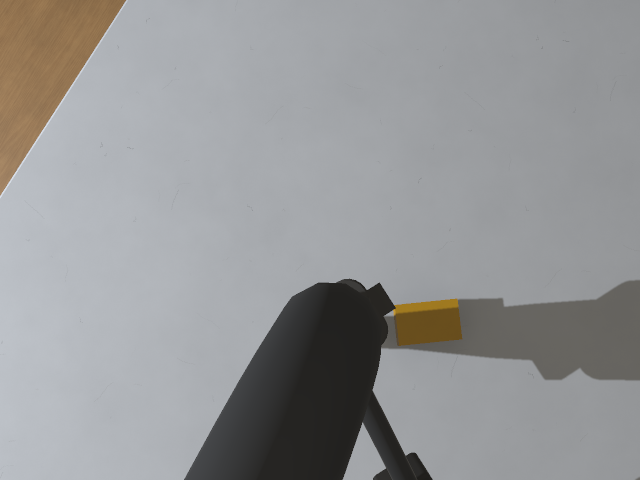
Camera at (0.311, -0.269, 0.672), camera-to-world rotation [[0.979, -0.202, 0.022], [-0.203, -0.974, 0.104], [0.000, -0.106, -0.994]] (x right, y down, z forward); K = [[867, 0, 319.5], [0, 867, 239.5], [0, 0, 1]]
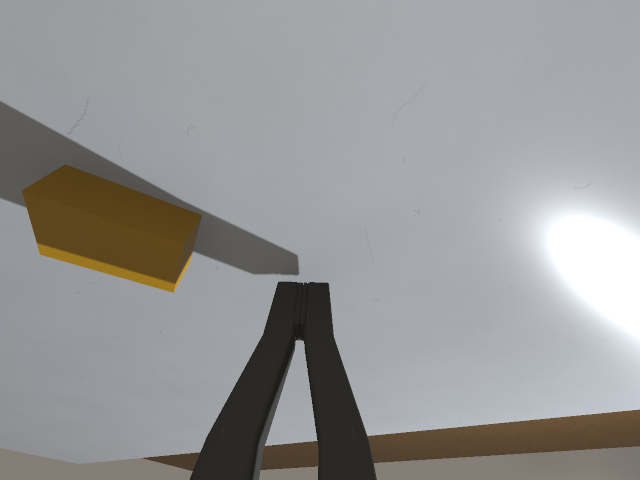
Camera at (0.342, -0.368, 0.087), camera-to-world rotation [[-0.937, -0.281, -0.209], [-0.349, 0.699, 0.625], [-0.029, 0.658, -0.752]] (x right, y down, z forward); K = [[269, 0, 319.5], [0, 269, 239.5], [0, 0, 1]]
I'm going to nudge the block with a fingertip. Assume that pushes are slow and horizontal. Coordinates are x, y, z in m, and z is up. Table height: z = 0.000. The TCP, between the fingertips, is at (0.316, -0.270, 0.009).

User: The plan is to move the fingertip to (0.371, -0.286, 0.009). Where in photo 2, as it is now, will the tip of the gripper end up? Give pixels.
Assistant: (181, 233)

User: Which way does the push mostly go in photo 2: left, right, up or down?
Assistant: left

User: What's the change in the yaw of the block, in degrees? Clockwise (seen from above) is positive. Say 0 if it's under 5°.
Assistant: -18
